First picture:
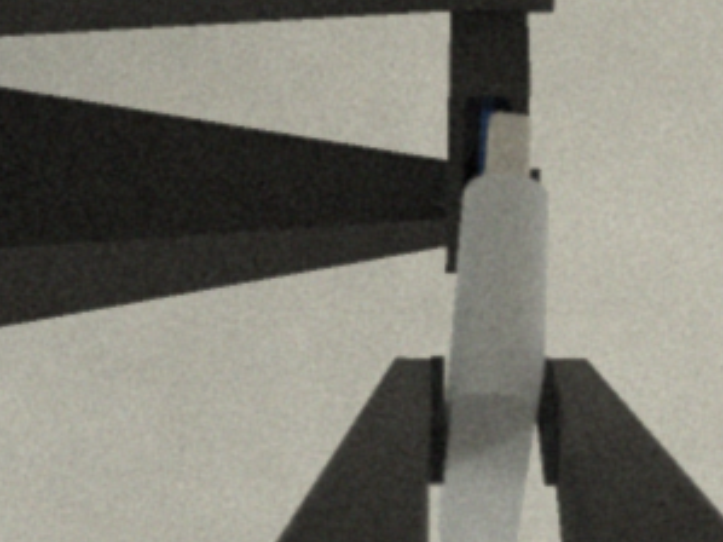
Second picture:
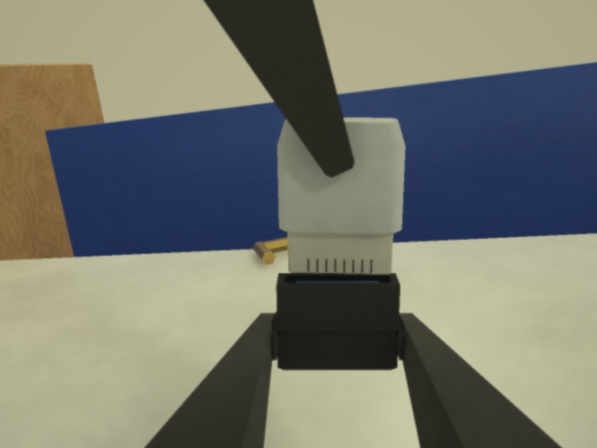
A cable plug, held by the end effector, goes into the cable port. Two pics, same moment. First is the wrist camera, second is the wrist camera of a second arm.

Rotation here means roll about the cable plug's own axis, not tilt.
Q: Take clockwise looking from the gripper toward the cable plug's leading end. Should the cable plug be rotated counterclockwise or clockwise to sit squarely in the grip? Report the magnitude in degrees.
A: 3° counterclockwise

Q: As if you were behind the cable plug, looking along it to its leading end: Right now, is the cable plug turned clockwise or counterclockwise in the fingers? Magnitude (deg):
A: 3° clockwise

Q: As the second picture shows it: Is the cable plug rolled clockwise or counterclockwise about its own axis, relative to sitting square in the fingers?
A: Clockwise
